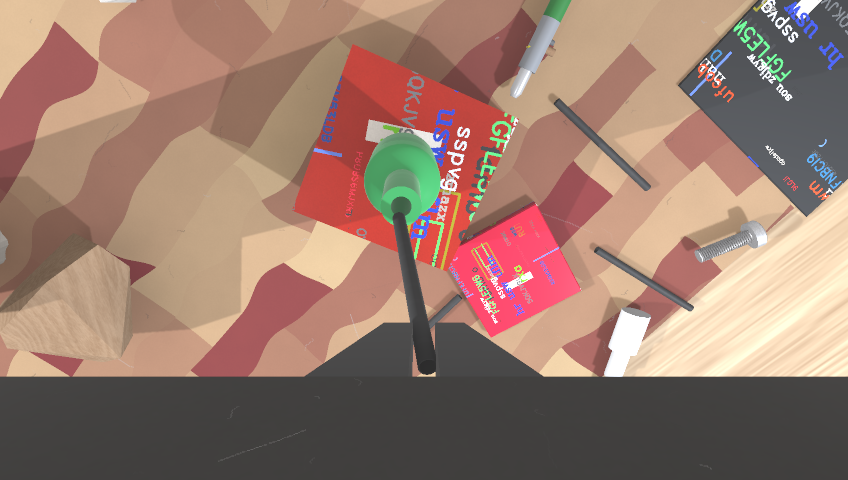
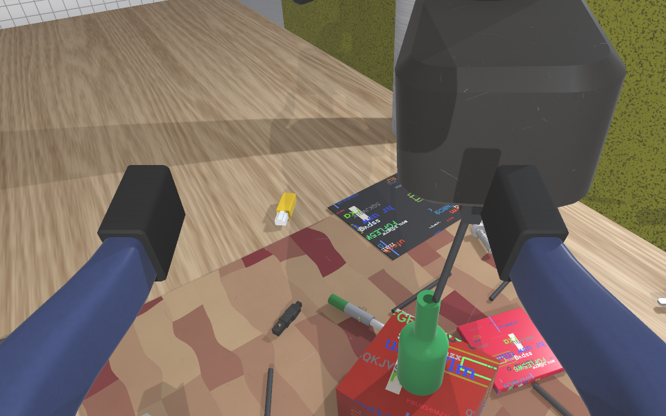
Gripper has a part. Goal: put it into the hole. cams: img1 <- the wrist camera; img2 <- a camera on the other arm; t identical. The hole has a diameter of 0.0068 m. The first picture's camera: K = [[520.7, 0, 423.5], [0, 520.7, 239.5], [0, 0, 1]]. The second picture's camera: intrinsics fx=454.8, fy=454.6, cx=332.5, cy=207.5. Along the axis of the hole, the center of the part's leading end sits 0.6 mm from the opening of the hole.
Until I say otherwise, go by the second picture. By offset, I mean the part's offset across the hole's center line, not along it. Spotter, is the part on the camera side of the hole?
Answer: Yes
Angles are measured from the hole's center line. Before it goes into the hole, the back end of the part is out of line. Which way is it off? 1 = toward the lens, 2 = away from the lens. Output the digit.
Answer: 2
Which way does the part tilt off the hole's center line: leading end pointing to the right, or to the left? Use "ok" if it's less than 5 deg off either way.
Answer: left
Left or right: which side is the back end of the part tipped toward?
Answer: Right
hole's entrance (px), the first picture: [401, 206]
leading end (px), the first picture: [398, 218]
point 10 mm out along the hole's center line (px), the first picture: [400, 214]
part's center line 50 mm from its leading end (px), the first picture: [415, 304]
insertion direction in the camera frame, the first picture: [-0.03, -0.31, 0.95]
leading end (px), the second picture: [435, 300]
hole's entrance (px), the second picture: [428, 298]
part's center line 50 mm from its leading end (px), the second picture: [461, 231]
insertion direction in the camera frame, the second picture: [0.05, 0.78, 0.62]
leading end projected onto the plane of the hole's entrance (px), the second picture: [435, 300]
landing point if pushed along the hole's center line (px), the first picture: [398, 217]
